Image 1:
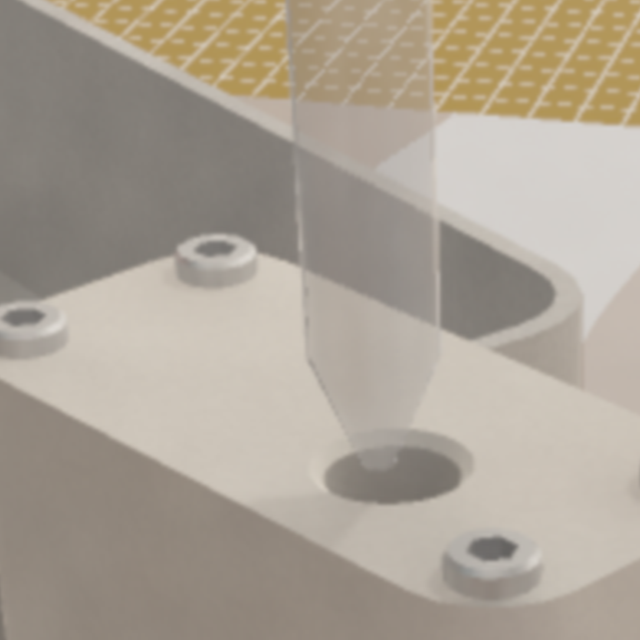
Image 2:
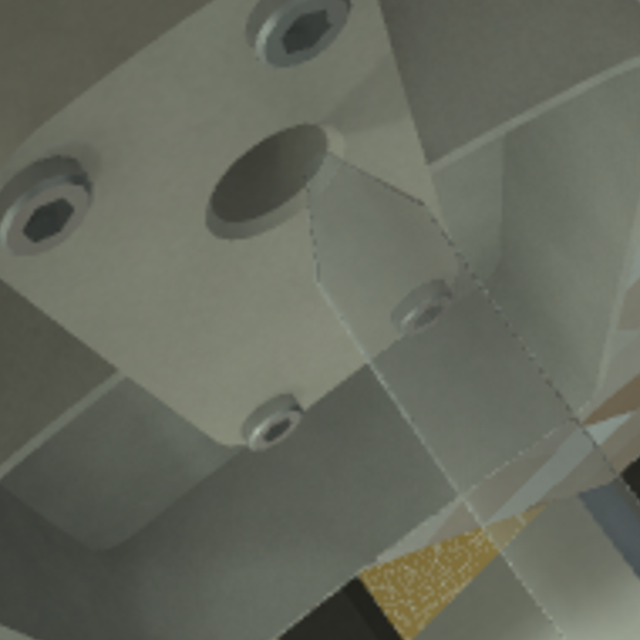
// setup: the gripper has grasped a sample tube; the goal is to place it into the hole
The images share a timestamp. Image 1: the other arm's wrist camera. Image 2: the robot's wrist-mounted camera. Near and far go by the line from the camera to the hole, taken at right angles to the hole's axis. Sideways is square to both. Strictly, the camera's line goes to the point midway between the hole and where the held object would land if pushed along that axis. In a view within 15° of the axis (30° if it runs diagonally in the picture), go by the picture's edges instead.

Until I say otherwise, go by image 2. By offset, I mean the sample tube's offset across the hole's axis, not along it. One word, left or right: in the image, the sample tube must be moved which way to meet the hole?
left
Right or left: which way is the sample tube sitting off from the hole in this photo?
right
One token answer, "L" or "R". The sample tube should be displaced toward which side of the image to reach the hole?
L
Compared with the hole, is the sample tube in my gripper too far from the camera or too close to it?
It's too close to the camera.
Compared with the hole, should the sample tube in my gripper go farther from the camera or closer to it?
It should go farther from the camera.
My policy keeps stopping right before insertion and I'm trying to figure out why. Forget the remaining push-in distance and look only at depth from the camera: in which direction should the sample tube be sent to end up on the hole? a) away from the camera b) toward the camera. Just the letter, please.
a
